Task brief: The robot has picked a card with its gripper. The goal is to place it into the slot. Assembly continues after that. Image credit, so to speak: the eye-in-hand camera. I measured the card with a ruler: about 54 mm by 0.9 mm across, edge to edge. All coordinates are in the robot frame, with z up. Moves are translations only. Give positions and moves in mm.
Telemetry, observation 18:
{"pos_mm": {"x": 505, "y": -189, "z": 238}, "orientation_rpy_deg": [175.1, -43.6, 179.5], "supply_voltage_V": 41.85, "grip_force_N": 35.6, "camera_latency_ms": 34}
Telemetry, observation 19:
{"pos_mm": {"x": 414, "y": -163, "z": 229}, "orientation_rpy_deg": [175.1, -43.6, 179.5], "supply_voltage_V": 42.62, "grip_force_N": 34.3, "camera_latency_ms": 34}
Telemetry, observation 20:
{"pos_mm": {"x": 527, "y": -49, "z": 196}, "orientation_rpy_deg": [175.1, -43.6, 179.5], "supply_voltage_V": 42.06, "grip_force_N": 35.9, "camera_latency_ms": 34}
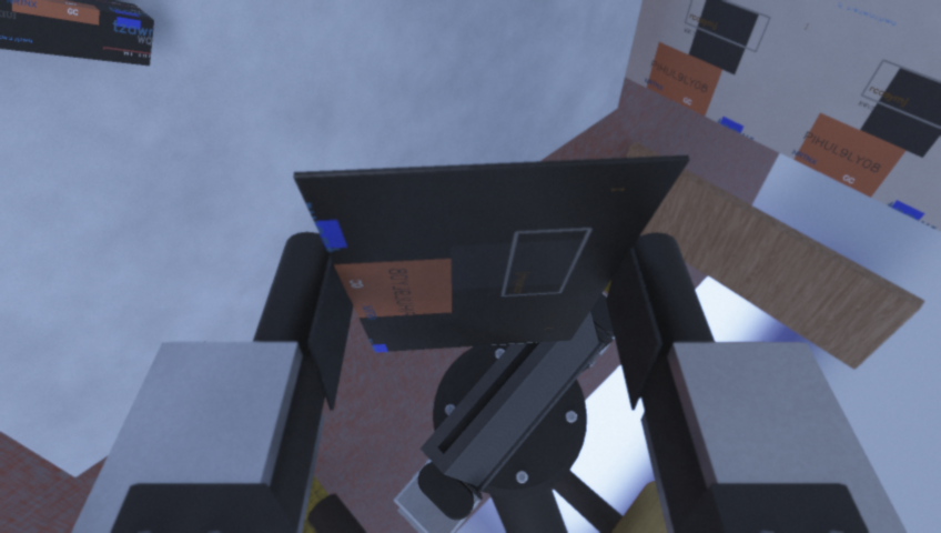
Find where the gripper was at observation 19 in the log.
{"x": 414, "y": -163, "z": 229}
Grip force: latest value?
35.9 N
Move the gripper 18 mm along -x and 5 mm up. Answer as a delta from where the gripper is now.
{"x": -18, "y": 0, "z": 5}
